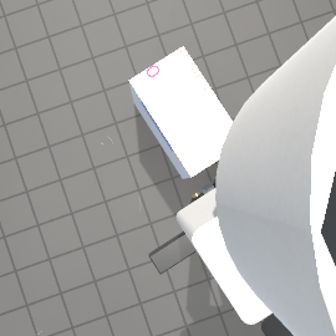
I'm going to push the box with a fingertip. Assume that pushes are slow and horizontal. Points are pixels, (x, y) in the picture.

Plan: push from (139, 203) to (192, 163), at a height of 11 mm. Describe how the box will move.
It slides, and turns counterclockwise by about 40° (seen from above).
